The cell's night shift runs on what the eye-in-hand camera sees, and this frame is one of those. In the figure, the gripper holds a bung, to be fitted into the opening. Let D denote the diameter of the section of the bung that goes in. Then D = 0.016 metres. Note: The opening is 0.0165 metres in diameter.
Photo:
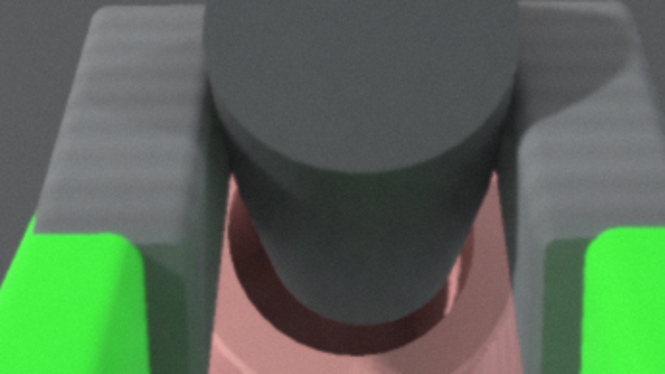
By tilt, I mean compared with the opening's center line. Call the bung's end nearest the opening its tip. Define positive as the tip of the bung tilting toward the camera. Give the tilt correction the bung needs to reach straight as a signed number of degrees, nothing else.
-3
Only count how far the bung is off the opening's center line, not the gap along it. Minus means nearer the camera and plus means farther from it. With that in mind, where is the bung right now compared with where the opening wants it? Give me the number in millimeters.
-1 mm
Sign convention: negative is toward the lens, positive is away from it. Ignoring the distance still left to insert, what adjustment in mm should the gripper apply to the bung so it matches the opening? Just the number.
1
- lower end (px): (364, 231)
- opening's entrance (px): (351, 231)
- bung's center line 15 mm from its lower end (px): (362, 129)
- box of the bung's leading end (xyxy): [267, 143, 459, 324]
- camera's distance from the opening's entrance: 12.8 cm
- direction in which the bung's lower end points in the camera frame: [0.00, 0.58, 0.82]
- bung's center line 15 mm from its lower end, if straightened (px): (394, 152)
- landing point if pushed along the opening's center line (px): (359, 243)
